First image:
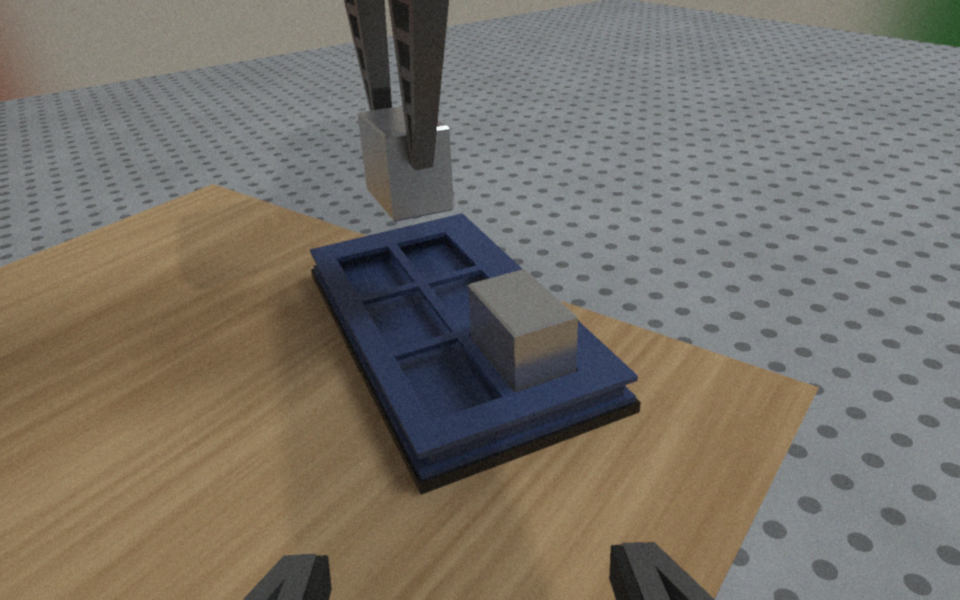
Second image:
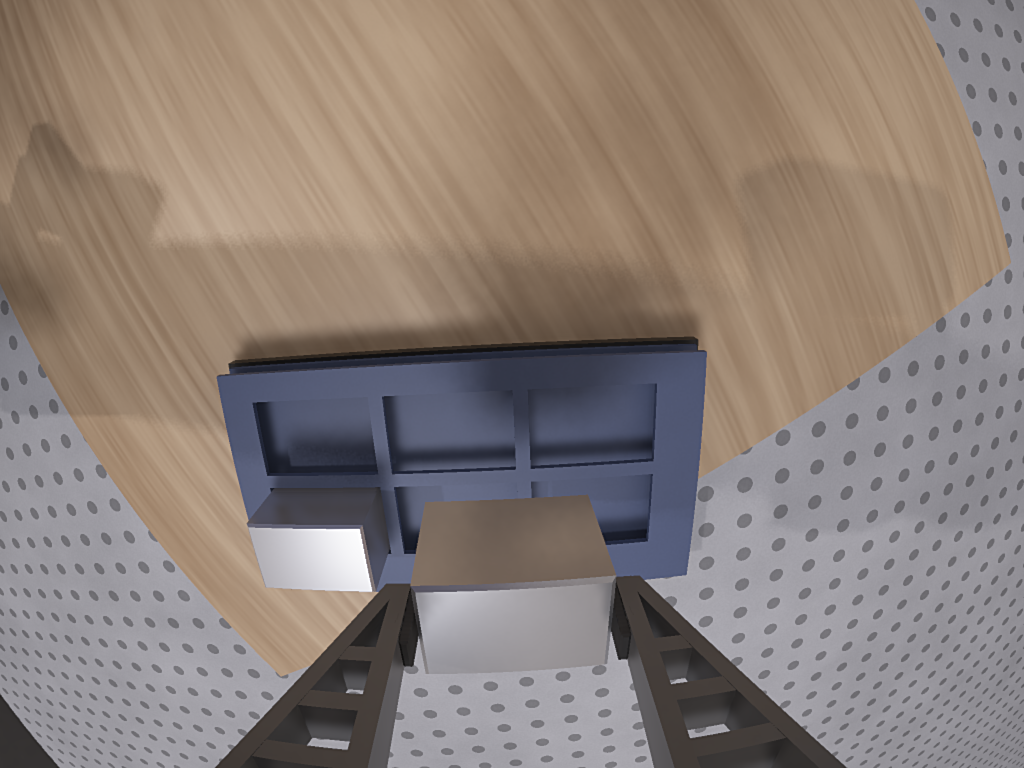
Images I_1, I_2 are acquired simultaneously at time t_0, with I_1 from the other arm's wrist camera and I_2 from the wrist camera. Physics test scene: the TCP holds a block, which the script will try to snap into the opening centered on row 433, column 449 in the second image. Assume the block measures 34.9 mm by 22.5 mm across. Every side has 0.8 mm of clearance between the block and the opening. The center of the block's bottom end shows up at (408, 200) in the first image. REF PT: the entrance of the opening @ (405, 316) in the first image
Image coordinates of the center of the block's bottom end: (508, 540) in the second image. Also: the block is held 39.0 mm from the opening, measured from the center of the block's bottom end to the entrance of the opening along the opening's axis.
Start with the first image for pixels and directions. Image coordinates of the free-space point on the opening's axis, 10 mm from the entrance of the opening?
(402, 293)
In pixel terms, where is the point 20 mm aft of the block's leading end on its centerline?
(403, 147)
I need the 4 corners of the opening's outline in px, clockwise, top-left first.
(361, 301), (418, 286), (453, 331), (390, 350)
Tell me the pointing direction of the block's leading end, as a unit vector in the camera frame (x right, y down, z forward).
[0.04, 0.86, 0.51]
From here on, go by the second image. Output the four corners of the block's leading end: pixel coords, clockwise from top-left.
(429, 503), (583, 496), (580, 572), (438, 579)
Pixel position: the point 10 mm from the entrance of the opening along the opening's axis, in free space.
(446, 447)
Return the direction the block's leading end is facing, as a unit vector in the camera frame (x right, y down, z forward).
[-0.05, -0.31, 0.95]
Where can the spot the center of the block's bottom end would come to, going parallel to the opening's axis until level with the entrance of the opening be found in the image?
(506, 467)
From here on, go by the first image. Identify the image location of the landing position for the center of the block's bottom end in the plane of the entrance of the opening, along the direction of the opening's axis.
(418, 289)
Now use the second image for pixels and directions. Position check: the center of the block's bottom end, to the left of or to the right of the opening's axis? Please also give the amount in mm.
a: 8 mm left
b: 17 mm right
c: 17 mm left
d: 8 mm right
b
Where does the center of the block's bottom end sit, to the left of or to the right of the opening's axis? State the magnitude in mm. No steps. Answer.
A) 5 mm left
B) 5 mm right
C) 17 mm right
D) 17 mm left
C
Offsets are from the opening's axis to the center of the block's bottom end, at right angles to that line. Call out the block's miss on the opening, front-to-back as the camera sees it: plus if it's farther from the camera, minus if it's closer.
+9 mm
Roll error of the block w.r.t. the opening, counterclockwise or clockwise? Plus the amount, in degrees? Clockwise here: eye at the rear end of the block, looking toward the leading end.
1° clockwise
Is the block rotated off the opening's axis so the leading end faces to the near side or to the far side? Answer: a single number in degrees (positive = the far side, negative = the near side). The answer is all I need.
-1
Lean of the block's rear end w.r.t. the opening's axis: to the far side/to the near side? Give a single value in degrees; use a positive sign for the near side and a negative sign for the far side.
-1
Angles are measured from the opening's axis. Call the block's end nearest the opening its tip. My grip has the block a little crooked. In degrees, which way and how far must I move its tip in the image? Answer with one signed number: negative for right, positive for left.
-2°
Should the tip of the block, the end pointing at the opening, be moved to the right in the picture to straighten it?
Yes
